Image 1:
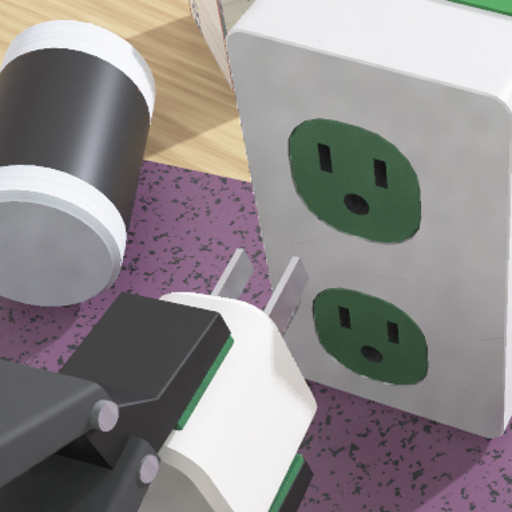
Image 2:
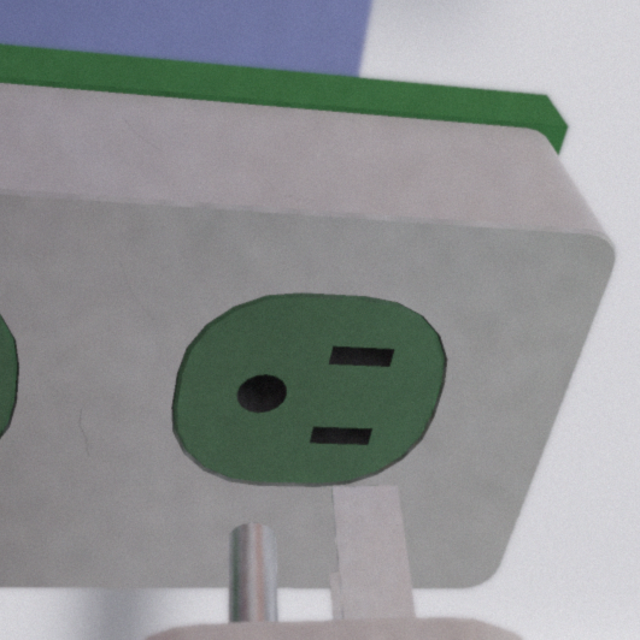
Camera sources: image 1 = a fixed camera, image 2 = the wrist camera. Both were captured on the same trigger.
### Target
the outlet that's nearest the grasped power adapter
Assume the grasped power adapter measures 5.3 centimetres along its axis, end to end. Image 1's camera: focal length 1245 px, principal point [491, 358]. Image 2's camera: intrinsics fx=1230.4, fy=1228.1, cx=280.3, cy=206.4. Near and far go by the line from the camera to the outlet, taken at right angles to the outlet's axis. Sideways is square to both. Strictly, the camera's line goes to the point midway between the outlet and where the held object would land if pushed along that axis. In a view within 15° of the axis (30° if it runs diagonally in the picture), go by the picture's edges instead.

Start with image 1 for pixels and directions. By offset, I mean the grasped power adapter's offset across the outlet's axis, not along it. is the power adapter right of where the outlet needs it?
no

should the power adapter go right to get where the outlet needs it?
yes

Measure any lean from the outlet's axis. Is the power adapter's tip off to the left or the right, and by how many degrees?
The left, 5°

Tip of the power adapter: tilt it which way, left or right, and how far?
5° to the right

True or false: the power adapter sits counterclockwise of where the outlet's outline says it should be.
True.

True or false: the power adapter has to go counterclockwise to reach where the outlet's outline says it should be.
False.

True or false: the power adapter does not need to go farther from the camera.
True

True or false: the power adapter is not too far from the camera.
False

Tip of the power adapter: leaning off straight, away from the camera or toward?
Toward

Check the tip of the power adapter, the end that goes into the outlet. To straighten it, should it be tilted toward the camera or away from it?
Away from it

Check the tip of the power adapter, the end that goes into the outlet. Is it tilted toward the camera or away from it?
Toward the camera
